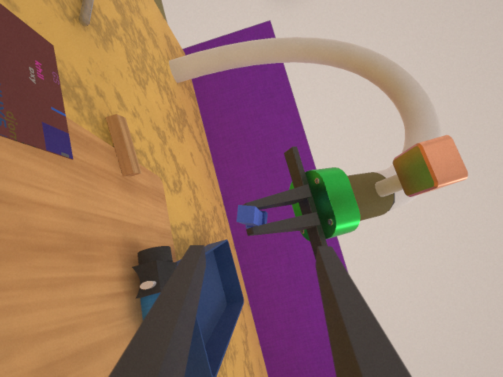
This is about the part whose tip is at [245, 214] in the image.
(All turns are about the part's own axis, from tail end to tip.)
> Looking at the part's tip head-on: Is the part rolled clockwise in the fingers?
Yes

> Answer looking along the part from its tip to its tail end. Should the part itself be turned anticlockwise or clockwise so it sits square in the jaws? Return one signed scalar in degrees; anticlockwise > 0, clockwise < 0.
20

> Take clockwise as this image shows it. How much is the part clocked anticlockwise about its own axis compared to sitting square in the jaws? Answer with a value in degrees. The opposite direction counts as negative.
-20

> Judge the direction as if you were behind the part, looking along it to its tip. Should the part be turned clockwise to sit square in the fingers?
Yes
